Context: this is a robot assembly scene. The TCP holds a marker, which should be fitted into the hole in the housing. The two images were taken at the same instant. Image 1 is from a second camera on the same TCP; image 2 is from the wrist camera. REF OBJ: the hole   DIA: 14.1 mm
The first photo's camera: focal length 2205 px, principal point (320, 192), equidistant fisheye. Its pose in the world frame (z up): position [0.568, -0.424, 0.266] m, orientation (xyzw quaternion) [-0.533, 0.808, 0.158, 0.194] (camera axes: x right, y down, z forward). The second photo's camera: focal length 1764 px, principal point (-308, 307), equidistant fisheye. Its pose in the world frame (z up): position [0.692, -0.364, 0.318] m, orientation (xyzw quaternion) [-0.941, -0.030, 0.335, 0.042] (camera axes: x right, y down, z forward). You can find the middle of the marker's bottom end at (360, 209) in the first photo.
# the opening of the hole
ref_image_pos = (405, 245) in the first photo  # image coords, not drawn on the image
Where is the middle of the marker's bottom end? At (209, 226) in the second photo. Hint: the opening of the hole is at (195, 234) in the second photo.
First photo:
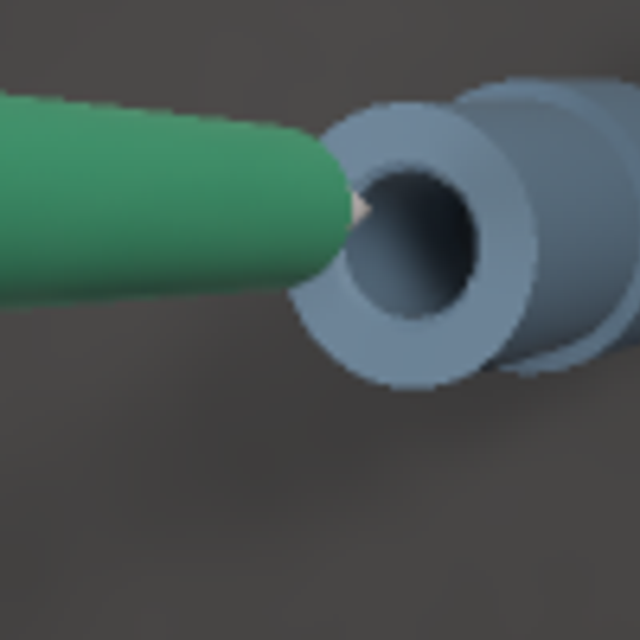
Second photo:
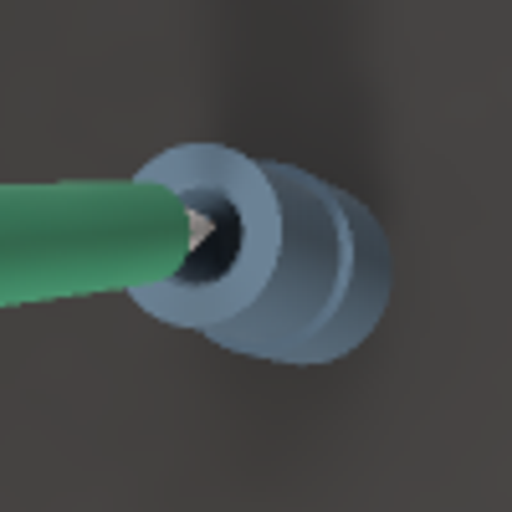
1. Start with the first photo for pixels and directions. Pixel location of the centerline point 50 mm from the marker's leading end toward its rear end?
(137, 205)

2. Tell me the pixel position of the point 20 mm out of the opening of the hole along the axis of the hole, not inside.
(300, 262)

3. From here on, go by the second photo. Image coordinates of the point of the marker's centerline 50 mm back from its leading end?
(45, 241)

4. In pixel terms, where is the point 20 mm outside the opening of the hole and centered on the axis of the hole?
(139, 214)

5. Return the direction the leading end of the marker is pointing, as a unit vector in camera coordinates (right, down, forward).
[0.64, -0.07, 0.77]

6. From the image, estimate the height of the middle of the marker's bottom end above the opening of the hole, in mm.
4.8 mm

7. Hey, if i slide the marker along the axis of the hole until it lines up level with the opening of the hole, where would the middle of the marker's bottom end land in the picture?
(222, 231)

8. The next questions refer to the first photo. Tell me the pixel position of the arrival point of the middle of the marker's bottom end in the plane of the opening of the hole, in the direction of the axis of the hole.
(384, 207)

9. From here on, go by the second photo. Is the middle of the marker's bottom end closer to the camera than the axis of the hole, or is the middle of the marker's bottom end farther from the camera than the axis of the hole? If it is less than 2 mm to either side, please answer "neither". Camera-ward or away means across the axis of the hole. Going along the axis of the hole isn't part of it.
Closer

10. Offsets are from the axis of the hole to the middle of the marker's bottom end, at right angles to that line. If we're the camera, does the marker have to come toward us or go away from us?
away from us
